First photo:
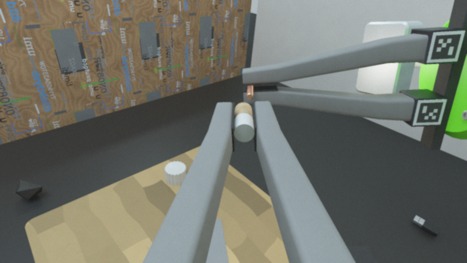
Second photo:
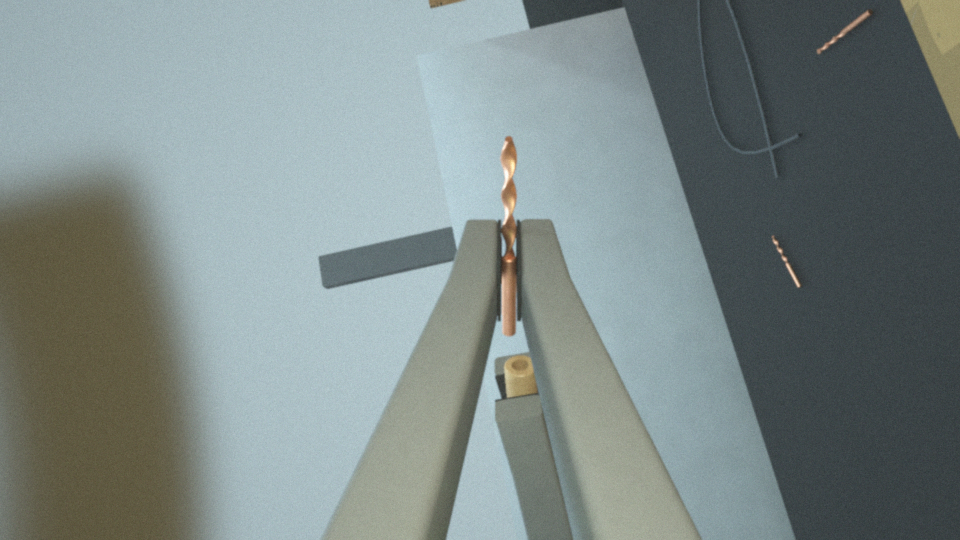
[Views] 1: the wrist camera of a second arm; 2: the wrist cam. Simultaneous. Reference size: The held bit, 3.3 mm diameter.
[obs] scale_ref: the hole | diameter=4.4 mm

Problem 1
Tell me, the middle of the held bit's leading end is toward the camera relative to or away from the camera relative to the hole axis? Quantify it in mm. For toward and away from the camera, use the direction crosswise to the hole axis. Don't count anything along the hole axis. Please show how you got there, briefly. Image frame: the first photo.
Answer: The first photo: leading end at (249, 96), hole at (243, 110)
The second photo: leading end at (509, 333), hole at (519, 364)
Let g be the gap along the axis, d the offset away from the first photo's camera, and s the offset to the right in the first photo
s ≈ 3.7 mm
In the first photo it looks 7.0 mm out along the axis: 0.39 g - 0.92 d + 0.03 s = 7.0
In the second photo it looks 7.7 mm out along the axis: 0.74 g - 0.04 d - 0.67 s = 7.7
Solving: g = 13.7 mm, d = -1.7 mm
Answer: 1.7 mm toward
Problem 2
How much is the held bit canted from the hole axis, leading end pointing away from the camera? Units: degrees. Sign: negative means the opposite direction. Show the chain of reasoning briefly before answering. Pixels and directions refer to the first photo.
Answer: Leading end at (249, 96)
20 mm back along its center line: (250, 87)
If it were straight, that would be at (248, 84)
The difference has a component of 2.2 px away from the camera
At about 1.63 px/mm, that's 2.2 / 1.63 = 1.3 mm
Its rear end leans asin(1.3 / 20) = 4° that way, so its leading end points toward the camera
Answer: -4
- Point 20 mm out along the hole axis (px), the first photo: (242, 96)
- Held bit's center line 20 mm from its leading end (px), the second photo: (509, 264)
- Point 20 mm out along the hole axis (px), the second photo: (515, 302)
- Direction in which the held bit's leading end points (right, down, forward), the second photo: [0.03, 0.82, 0.56]
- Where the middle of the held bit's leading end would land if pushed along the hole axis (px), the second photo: (512, 375)
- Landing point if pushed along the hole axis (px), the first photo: (250, 106)
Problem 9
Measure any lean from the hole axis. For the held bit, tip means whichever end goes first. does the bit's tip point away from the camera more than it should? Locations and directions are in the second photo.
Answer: yes
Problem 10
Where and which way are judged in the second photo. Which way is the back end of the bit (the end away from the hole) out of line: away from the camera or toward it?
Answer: Toward it
